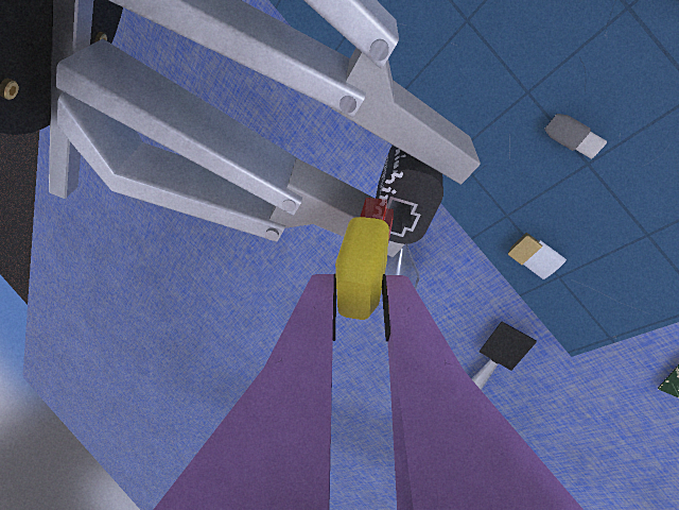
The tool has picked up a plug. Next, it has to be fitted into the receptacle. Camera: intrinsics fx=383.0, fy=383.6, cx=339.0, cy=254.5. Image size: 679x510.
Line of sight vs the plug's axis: 35.5 degrees
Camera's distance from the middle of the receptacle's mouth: 12.7 cm
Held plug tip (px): (375, 213)

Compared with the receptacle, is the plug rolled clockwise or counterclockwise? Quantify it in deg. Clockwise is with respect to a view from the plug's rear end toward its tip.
Counterclockwise, 14.6 degrees

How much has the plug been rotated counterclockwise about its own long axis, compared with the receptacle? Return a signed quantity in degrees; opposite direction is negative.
14.6
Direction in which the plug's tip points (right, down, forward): [0.21, -0.65, 0.73]

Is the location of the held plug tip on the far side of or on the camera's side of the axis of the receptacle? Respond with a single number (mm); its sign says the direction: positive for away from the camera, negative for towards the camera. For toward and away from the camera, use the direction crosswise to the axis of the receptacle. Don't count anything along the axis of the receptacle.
-3

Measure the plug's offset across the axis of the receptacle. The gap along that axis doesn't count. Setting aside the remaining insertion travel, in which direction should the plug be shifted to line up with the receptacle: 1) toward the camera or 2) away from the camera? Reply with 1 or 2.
2
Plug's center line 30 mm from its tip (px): (359, 278)
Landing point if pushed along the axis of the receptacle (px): (376, 208)
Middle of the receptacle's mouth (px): (397, 217)
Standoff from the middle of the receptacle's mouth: 3 mm

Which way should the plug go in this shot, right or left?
It should go right.

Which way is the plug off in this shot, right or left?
It's off to the left.
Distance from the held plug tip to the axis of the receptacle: 7 mm
